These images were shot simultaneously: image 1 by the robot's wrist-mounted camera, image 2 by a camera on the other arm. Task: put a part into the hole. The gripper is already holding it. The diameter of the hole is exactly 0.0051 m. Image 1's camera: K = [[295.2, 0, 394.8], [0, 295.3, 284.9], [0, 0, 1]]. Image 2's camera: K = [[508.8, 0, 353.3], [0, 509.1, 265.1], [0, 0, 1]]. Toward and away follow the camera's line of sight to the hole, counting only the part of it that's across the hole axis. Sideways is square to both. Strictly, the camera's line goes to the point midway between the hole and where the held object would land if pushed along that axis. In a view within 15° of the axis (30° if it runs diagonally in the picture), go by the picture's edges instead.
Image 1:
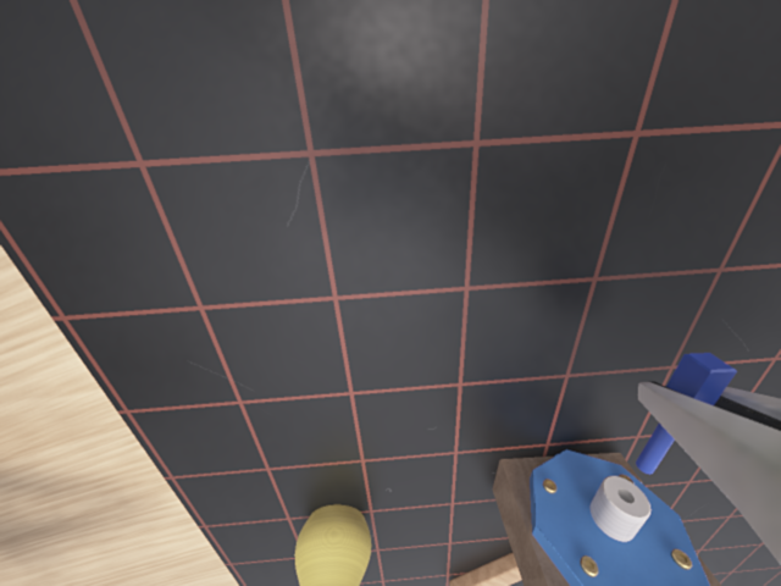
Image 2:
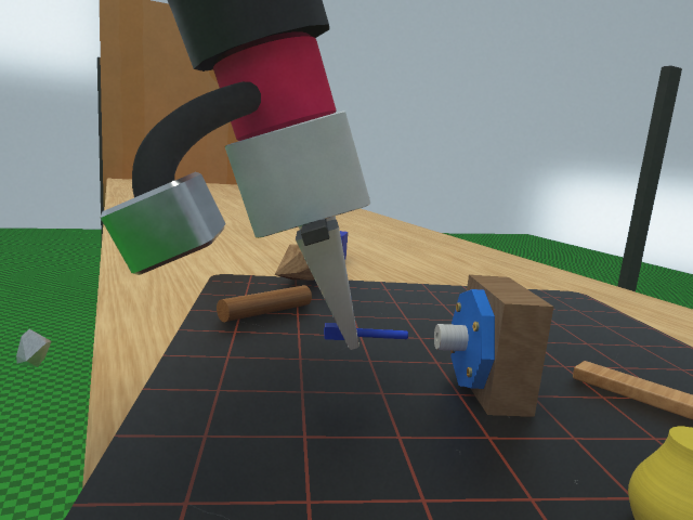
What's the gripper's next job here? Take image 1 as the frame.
It's lined up and straight, so slide it straight in.
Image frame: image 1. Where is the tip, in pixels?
(643, 467)
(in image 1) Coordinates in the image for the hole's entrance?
(626, 495)
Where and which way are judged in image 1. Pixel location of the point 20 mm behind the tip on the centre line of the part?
(668, 428)
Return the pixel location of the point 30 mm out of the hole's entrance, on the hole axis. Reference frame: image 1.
(659, 442)
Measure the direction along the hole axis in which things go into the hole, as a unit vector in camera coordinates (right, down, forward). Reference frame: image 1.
[0.00, 0.89, 0.46]
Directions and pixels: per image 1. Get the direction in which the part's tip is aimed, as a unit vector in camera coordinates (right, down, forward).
[0.00, 0.89, 0.46]
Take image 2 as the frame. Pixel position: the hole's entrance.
(437, 336)
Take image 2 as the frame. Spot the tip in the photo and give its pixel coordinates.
(407, 335)
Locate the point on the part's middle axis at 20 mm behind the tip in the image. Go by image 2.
(372, 333)
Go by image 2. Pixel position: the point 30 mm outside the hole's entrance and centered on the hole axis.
(384, 334)
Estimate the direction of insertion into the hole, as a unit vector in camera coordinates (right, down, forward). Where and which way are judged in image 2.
[0.99, 0.06, 0.09]
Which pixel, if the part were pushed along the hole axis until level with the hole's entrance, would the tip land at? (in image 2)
(437, 336)
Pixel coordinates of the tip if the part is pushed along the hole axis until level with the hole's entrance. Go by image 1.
(626, 495)
